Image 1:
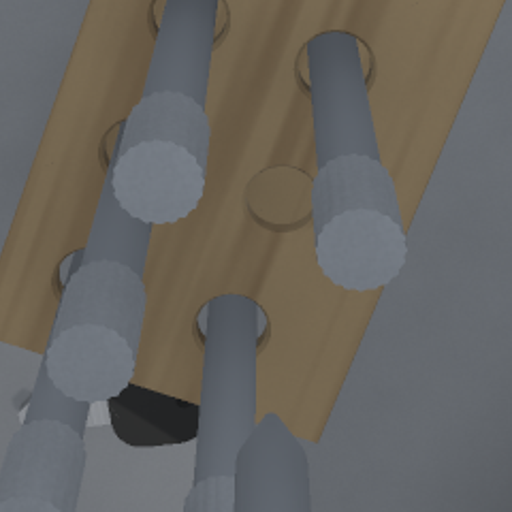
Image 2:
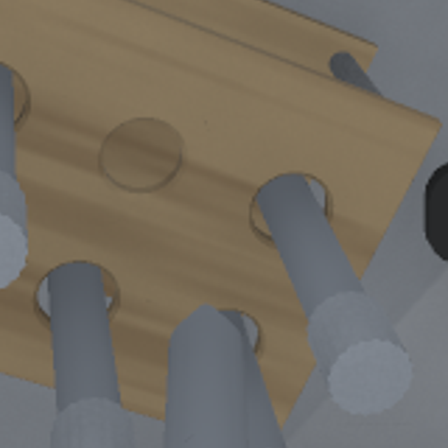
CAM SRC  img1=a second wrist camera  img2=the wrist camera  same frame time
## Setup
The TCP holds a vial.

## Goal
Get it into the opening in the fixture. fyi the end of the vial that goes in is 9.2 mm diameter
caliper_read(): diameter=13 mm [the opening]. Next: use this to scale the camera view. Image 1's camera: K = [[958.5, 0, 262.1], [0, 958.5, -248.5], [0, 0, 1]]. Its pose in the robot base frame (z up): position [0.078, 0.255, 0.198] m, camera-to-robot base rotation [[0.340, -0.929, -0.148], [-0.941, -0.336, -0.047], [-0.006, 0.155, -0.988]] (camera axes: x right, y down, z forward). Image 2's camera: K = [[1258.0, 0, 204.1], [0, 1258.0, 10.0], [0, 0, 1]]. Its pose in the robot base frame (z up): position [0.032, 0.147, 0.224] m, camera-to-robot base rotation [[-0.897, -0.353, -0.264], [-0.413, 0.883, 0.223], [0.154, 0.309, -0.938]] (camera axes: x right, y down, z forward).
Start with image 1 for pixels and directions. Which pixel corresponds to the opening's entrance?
[282, 202]
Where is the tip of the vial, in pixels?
[271, 421]
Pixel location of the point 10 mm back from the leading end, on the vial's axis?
[271, 476]
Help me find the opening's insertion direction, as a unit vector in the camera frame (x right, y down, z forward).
[0.01, -0.16, 0.99]
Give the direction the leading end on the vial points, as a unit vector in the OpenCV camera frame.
[0.00, 0.00, 1.00]
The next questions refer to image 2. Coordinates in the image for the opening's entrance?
[142, 159]
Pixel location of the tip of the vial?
[206, 311]
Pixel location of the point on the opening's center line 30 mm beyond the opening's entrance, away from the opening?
[166, 250]
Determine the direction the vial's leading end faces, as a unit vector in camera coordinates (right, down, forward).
[0.00, -0.29, 0.96]
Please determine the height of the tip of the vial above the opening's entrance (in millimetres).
42 mm
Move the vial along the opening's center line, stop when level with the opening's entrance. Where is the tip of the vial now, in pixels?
[165, 171]
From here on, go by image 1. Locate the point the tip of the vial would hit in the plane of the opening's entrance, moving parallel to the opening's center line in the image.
[270, 221]
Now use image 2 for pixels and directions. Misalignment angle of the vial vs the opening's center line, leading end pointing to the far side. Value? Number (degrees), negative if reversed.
3
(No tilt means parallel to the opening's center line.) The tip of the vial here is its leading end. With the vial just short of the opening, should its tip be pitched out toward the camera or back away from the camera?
Out toward the camera
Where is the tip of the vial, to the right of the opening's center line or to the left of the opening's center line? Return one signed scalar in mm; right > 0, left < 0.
3
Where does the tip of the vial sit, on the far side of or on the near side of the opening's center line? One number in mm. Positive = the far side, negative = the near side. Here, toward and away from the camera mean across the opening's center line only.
3
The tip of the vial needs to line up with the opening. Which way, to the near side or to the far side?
near side
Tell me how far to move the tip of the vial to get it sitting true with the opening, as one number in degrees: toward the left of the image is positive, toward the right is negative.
8°
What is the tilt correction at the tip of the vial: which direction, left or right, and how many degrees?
Left, 8°
